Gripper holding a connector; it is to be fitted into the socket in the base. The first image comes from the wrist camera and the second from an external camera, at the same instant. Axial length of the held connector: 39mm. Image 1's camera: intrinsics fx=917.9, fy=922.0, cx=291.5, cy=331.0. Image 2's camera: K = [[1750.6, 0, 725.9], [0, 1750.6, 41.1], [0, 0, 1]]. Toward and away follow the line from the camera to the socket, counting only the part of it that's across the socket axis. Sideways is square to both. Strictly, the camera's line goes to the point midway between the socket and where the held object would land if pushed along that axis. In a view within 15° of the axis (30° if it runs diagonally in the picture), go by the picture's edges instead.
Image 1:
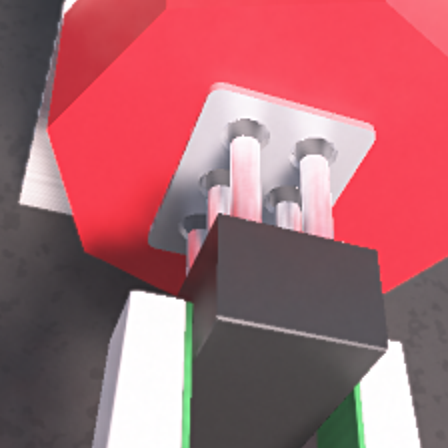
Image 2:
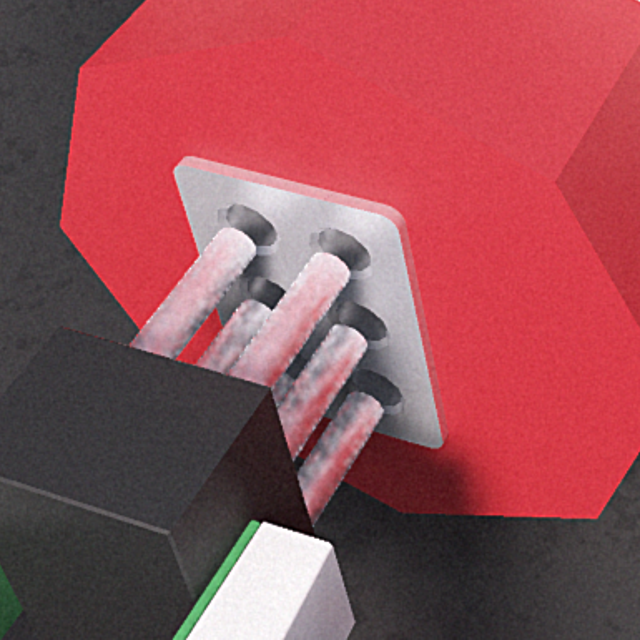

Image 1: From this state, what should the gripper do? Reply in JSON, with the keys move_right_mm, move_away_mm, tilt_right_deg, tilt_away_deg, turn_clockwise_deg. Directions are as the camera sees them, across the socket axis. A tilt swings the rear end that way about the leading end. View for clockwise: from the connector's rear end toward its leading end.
{"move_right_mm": 0.1, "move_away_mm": 0.0, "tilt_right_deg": 0, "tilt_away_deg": 0, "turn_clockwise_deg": 0}
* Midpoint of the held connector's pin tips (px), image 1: (254, 202)
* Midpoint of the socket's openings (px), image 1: (254, 193)
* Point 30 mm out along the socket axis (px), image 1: (257, 337)
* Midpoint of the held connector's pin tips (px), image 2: (303, 326)
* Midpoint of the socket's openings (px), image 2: (313, 313)
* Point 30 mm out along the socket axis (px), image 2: (168, 519)
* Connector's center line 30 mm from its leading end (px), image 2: (155, 536)
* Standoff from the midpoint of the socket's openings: 2 mm
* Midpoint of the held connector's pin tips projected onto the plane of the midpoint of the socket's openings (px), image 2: (312, 313)
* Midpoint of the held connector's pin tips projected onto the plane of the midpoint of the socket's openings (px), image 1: (254, 193)
